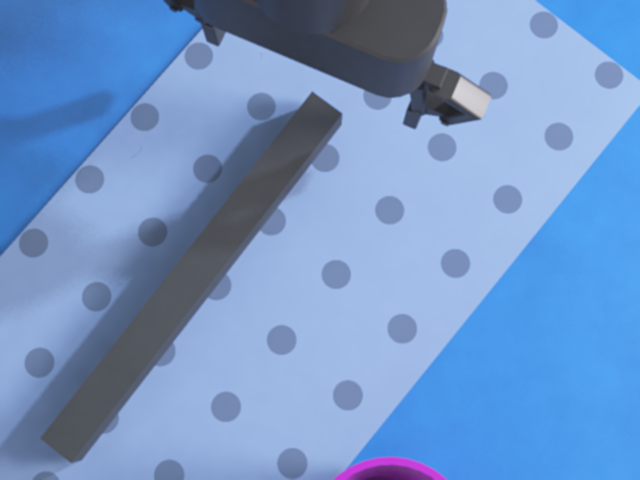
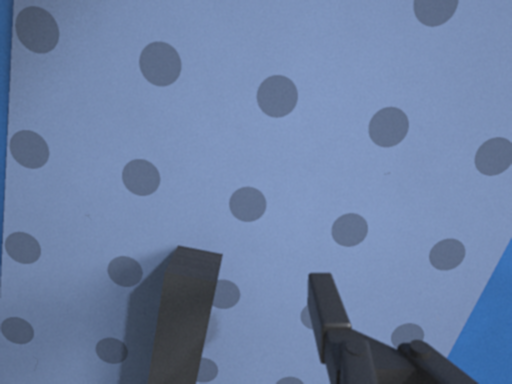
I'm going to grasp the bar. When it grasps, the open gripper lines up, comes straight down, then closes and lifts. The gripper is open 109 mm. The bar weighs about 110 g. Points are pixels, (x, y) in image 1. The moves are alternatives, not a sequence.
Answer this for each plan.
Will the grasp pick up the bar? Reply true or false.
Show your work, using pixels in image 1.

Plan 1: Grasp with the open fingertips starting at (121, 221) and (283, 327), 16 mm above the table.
Way in: clear.
The fingers overlap it by 8 mm from their tips.
Width at the pads: 21 mm
Once gripped, the pads press on it head-on.
Weight: about 110 g
Center of mass: (197, 274), 1 mm horizontally from the middle of where it's gripped
The pads can hold that.
Answer: true

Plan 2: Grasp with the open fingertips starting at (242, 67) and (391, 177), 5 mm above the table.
Way in: clear.
The fingers overlap it by 19 mm from their tips.
Width at the pads: 21 mm
Once gripped, the pads press on it head-on.
Weight: about 110 g
Center of mass: (197, 274), 112 mm horizontally from the middle of where it's gripped
The pads can hold that.
Answer: true

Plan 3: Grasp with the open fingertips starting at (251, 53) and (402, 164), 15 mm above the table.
Way in: clear.
The fingers overlap it by 9 mm from their tips.
Width at the pads: 21 mm
Once gripped, the pads press on it head-on.
Weight: about 110 g
Center of mass: (197, 274), 119 mm horizontally from the middle of where it's gripped
The pads can hold that.
Answer: true

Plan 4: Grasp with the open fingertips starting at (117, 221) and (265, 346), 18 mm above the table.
Way in: clear.
The fingers overlap it by 6 mm from their tips.
Width at the pads: 21 mm
Once gripped, the pads press on it head-on.
Weight: about 110 g
Center of mass: (197, 274), 6 mm horizontally from the middle of where it's gripped
The pads can hold that.
Answer: true
